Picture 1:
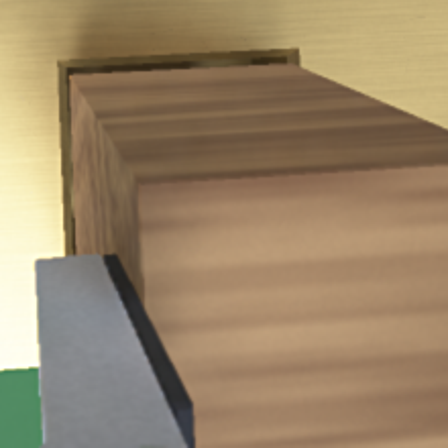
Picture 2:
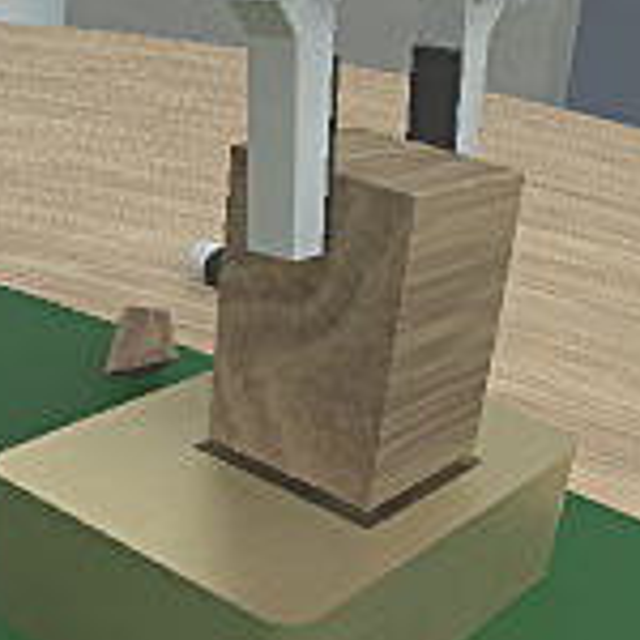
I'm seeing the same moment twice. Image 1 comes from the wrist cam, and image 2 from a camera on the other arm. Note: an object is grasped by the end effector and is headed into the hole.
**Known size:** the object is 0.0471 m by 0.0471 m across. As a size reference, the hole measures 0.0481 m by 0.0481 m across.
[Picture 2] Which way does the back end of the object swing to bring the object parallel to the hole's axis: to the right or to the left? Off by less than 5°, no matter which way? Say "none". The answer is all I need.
none
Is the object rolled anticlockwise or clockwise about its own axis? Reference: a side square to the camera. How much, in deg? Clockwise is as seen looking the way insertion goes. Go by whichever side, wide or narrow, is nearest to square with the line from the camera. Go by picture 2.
32° clockwise
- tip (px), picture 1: (185,180)
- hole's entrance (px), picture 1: (183,175)
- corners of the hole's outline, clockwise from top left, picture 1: (67,69), (290,57), (296,278), (75,295)
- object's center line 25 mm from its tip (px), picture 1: (220,223)
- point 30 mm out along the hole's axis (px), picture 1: (227,227)
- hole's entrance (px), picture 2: (342,453)
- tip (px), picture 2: (343,443)
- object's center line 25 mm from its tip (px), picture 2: (356,349)
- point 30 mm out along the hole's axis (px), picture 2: (358,339)
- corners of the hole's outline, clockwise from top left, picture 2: (203,447), (322,395), (474,460), (366,524)
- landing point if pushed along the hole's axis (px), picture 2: (342,453)
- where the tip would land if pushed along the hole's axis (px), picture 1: (181,176)
